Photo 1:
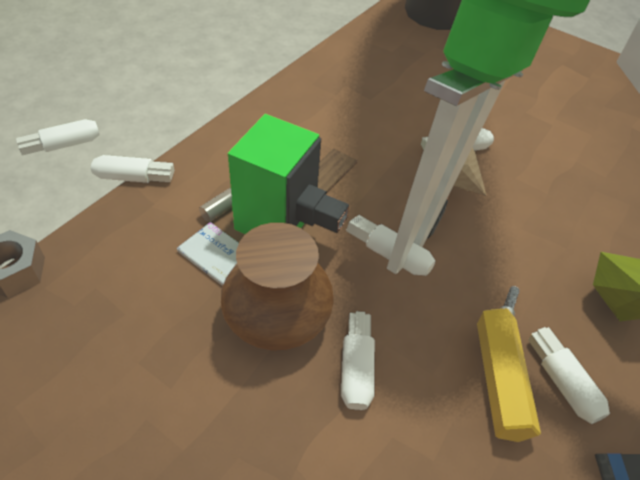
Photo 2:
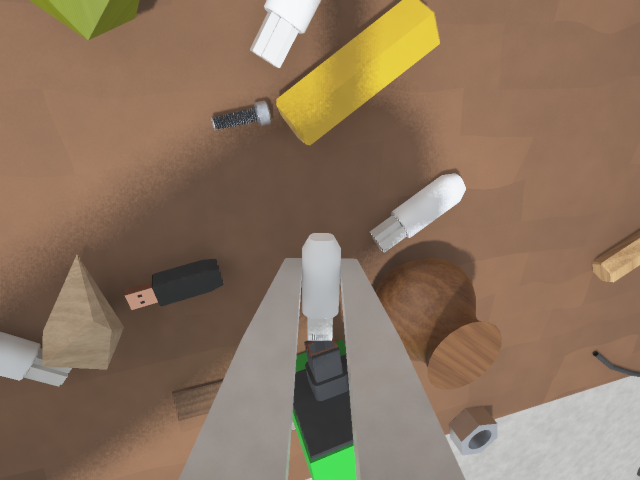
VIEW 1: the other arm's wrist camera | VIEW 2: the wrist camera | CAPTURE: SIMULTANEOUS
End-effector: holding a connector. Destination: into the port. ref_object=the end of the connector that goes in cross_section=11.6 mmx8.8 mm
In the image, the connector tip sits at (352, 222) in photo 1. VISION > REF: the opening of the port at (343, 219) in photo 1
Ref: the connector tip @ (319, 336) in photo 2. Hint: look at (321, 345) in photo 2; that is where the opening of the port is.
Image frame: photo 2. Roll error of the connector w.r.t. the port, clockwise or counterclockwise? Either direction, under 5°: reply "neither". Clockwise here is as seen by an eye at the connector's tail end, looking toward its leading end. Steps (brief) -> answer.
Across its leading end, its midline runs from (307, 336) to (331, 336)
Matched to the port, that would run from (308, 338) to (331, 333)
So it's rolled about 18° clockwise
=> clockwise
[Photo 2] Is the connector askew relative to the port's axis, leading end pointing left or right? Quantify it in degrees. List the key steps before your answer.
Leading end at (319, 336)
50 mm back along its center line: (321, 243)
If it were straight, that would be at (303, 247)
The difference has a component of 18.6 px right
At about 2.38 px/mm, that's 18.6 / 2.38 = 7.8 mm
Its tail end leans asin(7.8 / 50) = 9° that way, so its leading end points left
=> left, 9°
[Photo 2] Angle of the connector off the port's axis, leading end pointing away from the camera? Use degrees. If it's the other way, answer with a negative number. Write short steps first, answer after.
If it were straight, the connector would be seen about 48° from end-on
It's seen about 50° from end-on
Its tail end leans 50 - 48 = 2° away from the camera, so its leading end points toward the camera
=> -2
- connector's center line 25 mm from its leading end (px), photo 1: (388, 243)
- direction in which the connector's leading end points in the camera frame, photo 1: [-0.80, -0.49, 0.34]
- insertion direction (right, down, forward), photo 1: [-0.89, -0.39, 0.25]
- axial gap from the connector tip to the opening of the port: 6.0 mm
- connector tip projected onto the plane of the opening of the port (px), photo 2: (321, 345)
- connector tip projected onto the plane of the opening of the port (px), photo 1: (343, 219)
